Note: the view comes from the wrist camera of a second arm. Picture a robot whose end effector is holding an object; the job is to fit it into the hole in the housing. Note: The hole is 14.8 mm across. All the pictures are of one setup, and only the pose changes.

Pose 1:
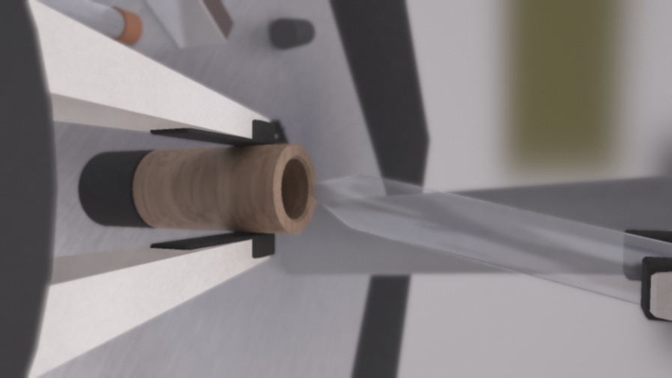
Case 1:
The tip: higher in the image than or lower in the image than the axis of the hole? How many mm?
0 mm

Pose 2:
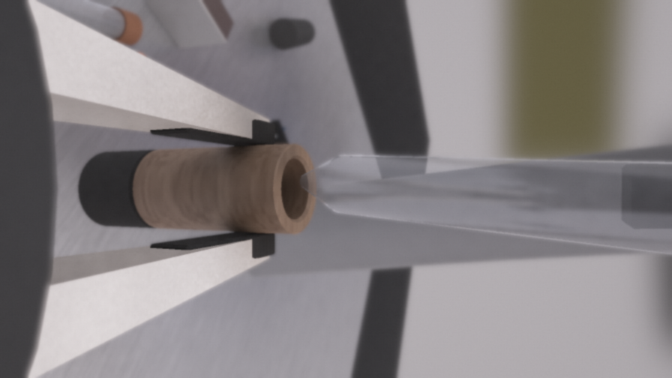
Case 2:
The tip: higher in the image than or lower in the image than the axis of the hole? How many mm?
higher, 2 mm

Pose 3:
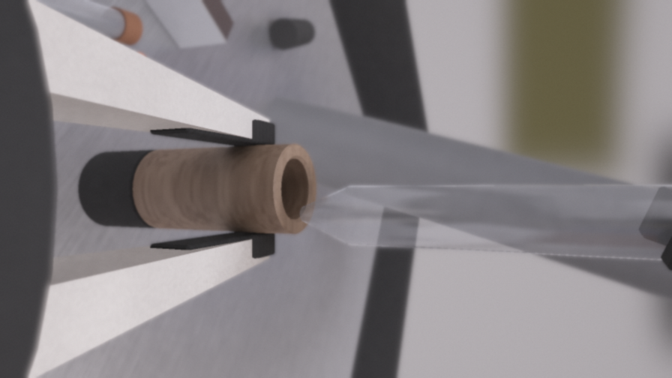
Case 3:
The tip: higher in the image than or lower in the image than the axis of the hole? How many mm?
lower, 6 mm

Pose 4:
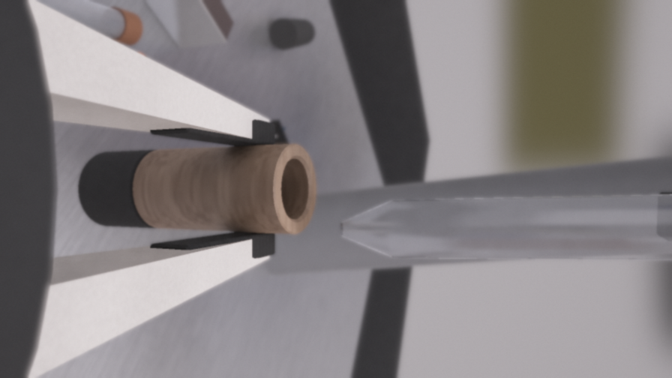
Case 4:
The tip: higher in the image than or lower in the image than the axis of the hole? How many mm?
lower, 9 mm

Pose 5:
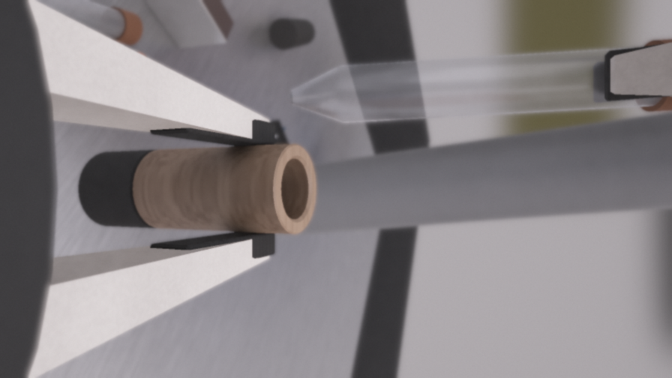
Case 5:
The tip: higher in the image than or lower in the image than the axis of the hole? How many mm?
higher, 22 mm

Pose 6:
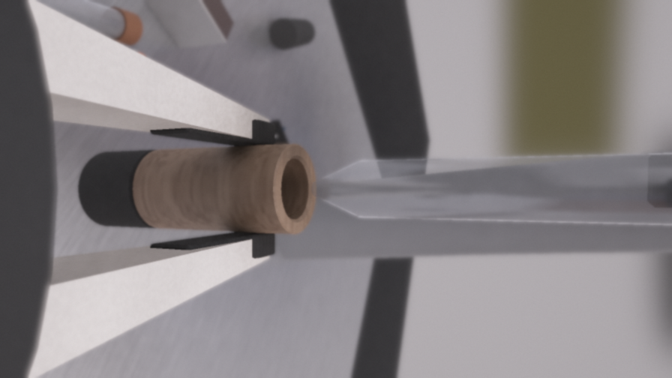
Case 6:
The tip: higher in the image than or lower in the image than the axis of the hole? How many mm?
0 mm

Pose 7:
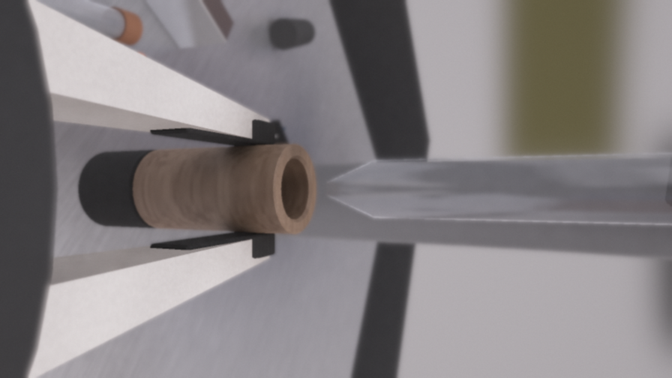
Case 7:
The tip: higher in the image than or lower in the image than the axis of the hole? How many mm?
0 mm

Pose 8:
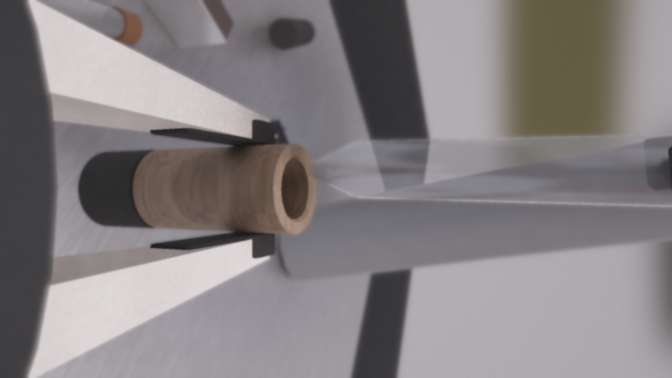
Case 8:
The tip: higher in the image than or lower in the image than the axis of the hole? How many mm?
higher, 5 mm
